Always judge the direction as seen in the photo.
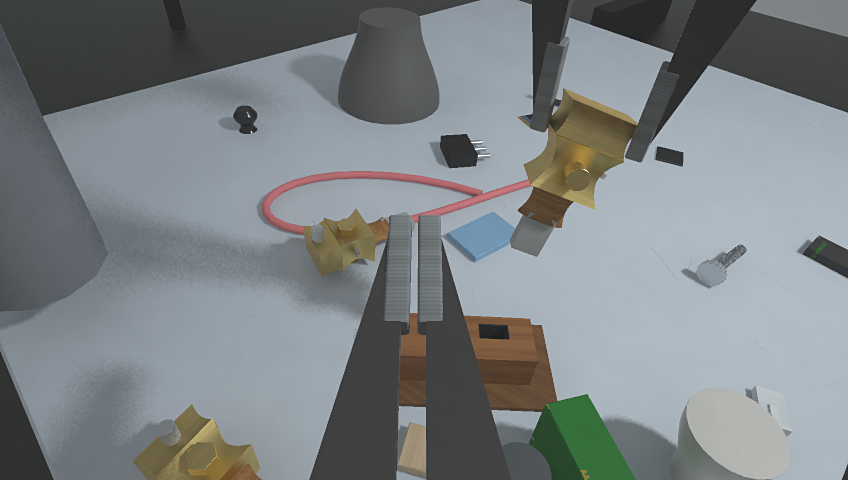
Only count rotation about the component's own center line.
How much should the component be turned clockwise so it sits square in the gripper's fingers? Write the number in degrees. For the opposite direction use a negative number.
23
